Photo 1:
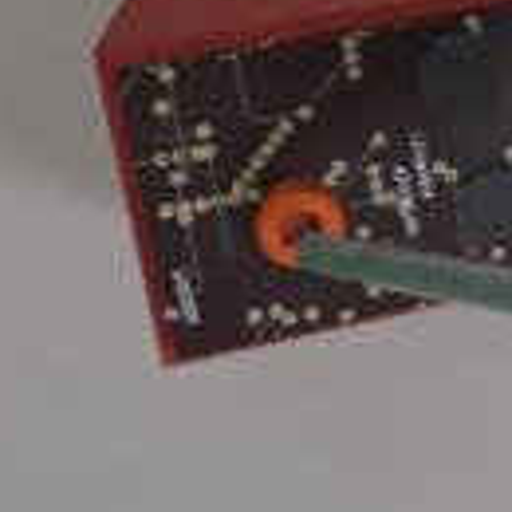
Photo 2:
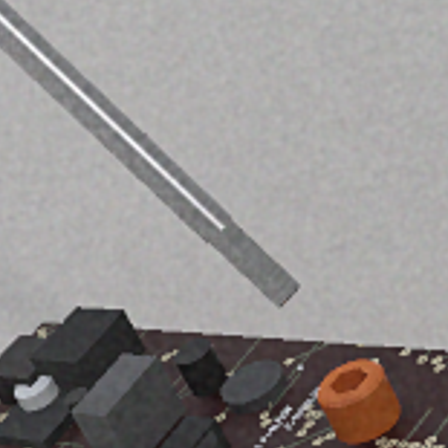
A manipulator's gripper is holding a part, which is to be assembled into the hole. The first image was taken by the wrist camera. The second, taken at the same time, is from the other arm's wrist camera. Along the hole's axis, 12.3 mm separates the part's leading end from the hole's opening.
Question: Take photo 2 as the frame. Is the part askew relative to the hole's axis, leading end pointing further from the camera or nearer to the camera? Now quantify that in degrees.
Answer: 24° nearer

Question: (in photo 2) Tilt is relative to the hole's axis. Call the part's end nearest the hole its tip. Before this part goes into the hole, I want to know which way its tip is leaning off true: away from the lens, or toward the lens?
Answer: Toward the lens

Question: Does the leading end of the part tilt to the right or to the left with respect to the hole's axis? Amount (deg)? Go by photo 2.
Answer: 20° right

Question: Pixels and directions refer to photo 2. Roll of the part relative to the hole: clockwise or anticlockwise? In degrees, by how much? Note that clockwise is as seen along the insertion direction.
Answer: 5° clockwise
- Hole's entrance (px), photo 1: x=301, y=230
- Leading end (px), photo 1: x=310, y=251
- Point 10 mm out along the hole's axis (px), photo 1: x=301, y=259
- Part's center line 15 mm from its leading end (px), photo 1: x=407, y=270
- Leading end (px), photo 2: x=290, y=297
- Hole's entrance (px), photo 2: x=348, y=380
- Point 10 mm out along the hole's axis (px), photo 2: x=312, y=307
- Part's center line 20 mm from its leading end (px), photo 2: x=148, y=162
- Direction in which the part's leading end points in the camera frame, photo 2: [0.73, 0.66, 0.15]
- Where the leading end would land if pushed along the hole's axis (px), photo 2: x=335, y=387
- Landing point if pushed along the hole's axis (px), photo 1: x=310, y=216
